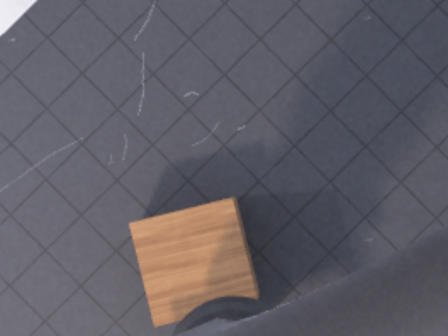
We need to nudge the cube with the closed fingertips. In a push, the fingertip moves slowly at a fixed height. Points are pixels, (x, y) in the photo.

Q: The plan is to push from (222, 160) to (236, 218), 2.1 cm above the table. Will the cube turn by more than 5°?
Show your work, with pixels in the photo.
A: In the photo, it goes mostly down.
The center of mass is at (197, 258).
The push's line passes right of the center of mass.
Pushing down, right of the center of mass, turns it clockwise.
Answer: Yes.
